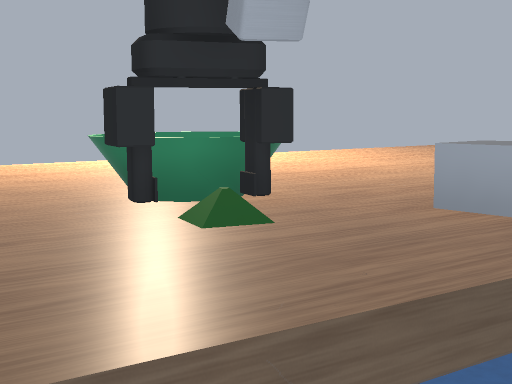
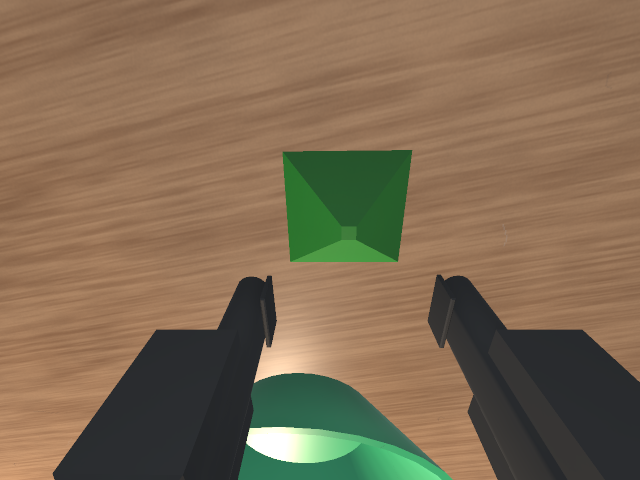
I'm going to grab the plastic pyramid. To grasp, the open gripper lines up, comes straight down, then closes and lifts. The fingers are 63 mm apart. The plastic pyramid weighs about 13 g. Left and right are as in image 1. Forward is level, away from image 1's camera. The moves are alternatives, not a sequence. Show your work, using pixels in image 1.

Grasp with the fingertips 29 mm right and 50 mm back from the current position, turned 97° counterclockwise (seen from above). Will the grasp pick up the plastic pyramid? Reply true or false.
Open fingertips: (219, 201) and (275, 214)
Their height above the table: 10 mm
Way in: a finger hits the plastic pyramid at (210, 194).
Answer: false

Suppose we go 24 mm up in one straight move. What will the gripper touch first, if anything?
Path of the gripper's tip: (201, 197) to (200, 159)
Height above the table: 10 mm to 34 mm
Nothing is in the way.
Answer: Nothing

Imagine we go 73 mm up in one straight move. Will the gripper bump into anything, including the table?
Path of the gripper's tip: (201, 197) to (199, 80)
Height above the table: 10 mm to 84 mm
Nothing is in the way.
Answer: No

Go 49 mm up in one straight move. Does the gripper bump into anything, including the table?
Path of the gripper's tip: (201, 197) to (200, 120)
Height above the table: 10 mm to 59 mm
Nothing is in the way.
Answer: No
